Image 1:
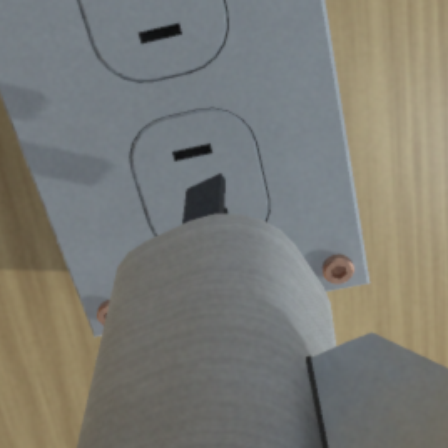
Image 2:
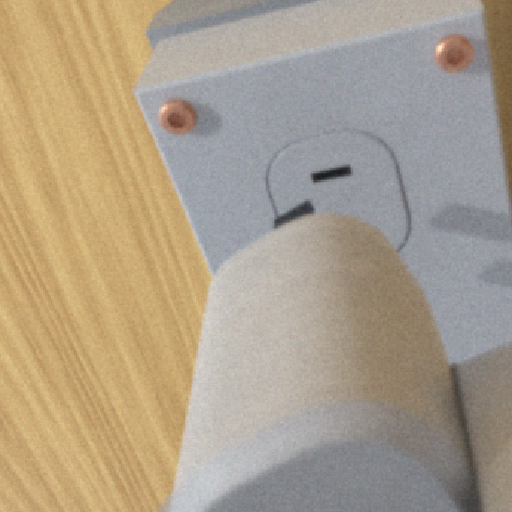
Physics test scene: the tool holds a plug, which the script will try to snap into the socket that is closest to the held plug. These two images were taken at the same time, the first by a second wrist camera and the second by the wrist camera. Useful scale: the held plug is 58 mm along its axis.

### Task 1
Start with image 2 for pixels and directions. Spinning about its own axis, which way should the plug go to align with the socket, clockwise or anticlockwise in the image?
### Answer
It should go clockwise.

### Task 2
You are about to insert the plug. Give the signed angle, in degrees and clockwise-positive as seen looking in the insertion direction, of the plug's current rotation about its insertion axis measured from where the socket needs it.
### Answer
-17°

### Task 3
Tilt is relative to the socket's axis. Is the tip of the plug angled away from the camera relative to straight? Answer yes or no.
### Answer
yes

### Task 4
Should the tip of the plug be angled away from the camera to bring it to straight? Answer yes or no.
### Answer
no

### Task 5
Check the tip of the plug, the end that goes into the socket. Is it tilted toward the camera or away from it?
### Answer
Away from it

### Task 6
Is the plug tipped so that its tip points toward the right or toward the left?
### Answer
Its tip points toward the left.

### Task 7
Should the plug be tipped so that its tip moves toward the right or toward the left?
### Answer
Its tip should move toward the right.

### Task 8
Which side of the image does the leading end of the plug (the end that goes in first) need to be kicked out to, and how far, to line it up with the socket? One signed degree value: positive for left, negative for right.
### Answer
-3°

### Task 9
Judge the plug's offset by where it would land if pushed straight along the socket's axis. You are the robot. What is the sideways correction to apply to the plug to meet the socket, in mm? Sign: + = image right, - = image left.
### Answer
+4.1 mm

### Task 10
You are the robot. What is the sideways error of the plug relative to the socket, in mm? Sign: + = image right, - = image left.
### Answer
-4.1 mm

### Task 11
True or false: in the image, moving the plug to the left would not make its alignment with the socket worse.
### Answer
False
